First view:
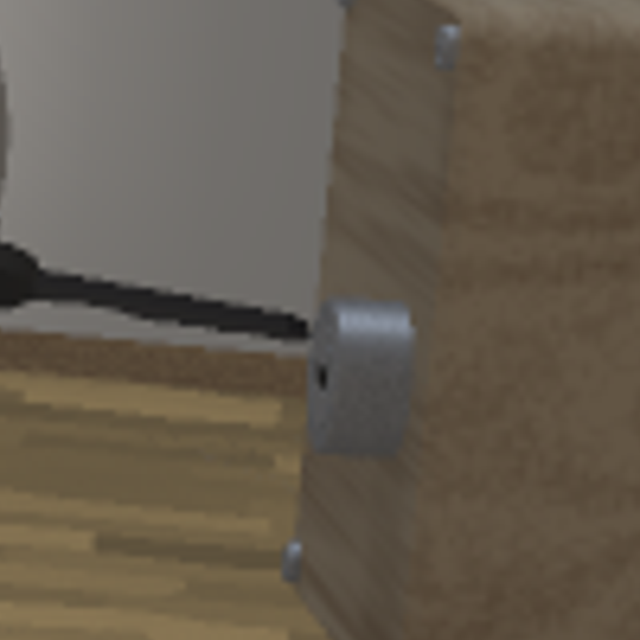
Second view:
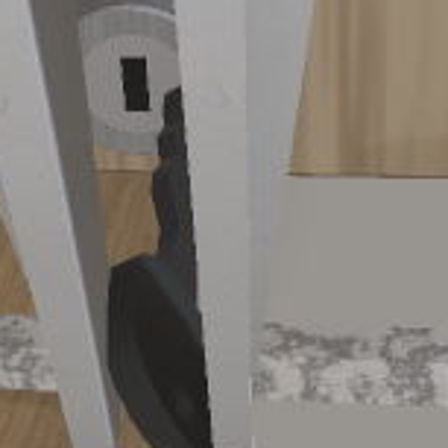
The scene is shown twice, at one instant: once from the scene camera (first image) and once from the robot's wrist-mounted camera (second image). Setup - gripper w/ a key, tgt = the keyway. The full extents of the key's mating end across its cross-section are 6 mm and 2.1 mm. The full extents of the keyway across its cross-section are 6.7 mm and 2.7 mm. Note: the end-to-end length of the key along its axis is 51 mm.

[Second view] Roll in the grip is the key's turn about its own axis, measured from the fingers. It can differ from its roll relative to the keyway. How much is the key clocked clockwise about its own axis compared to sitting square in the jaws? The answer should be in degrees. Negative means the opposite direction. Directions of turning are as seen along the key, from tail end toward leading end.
-26
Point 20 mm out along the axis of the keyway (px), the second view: [105, 200]
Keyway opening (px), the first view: [321, 375]

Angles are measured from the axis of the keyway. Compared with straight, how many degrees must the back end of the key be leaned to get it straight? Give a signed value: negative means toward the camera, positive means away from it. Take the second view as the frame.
+2°

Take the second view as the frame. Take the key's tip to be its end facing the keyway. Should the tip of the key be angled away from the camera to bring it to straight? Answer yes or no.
no

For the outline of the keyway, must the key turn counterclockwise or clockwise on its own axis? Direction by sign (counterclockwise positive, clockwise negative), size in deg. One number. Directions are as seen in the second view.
-25

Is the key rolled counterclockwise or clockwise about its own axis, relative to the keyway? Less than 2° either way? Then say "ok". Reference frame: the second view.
Counterclockwise
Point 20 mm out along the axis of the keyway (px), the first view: [151, 364]
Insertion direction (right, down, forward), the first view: [0.98, 0.07, 0.18]
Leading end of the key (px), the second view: [178, 95]
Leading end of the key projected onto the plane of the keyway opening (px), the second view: [180, 84]

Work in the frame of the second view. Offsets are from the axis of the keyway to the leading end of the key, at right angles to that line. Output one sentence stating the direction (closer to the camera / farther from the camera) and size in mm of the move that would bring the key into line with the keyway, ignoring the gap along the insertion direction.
Move it 1.4 mm farther from the camera.

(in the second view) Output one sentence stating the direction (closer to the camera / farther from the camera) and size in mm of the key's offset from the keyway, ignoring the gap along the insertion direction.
The key is 1.4 mm closer to the camera.

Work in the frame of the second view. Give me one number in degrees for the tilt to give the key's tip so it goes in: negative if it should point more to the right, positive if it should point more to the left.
-6°

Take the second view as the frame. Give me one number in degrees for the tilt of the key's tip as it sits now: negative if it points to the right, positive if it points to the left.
+6°
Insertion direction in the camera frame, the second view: [0.16, -0.72, 0.67]
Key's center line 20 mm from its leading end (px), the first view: [140, 303]
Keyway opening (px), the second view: [135, 84]
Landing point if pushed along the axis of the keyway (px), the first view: [324, 334]
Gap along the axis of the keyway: 2.1 mm
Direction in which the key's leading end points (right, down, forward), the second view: [0.05, -0.73, 0.69]
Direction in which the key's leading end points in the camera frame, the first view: [0.96, 0.18, 0.19]
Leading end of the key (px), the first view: [307, 333]

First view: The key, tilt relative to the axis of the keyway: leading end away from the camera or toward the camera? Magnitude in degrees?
Away, 1°
